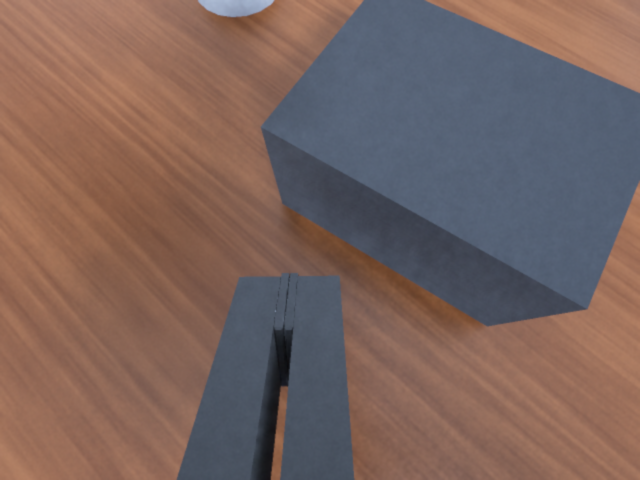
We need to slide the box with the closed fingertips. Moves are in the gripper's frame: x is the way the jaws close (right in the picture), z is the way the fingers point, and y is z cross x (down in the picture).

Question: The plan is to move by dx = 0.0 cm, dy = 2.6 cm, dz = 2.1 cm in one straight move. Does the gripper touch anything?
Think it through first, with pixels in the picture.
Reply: Path of the gripper's tip: [292, 301] to [299, 313]
Height above the table: 5.1 cm to 1.7 cm
Nothing is in the way.
Answer: No
